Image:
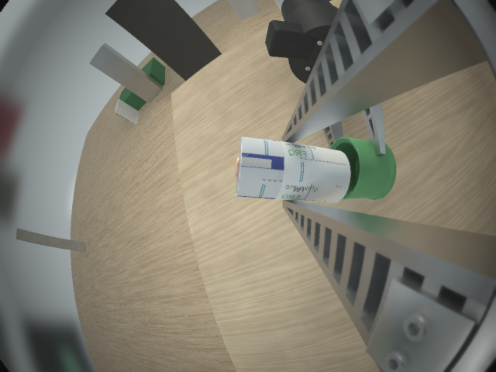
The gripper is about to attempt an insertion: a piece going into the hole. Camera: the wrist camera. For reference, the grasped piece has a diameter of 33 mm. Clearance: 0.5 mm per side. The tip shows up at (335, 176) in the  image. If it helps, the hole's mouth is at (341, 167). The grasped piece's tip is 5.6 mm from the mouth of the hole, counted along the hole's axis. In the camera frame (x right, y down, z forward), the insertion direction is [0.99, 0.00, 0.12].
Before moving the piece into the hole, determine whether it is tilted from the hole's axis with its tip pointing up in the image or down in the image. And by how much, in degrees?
Down, 5°
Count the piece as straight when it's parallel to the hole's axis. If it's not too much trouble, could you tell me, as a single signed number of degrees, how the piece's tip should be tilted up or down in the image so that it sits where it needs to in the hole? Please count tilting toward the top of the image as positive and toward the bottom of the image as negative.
+5°
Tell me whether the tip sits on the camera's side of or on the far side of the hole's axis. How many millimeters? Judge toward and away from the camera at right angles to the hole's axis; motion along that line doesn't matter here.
Camera's side, 2 mm
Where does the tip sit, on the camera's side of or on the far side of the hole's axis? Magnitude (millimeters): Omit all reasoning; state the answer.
Camera's side, 2 mm
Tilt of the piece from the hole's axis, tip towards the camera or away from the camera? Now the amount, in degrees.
Towards, 1°
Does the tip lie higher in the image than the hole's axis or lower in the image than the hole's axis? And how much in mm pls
Lower, 6 mm
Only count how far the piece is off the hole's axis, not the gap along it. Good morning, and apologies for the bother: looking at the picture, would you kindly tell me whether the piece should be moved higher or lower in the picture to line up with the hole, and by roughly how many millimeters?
Higher, by 6 mm
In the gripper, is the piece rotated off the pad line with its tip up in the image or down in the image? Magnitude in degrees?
Down, 5°
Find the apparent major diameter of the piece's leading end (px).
52 px
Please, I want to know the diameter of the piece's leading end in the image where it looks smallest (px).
27 px
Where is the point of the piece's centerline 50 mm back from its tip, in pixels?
(258, 168)
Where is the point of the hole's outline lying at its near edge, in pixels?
(357, 167)
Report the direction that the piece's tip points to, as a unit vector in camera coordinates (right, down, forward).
[0.99, 0.08, 0.11]
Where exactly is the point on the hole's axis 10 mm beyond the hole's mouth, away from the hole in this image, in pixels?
(328, 167)
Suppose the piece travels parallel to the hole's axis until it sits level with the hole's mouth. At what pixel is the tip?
(342, 176)
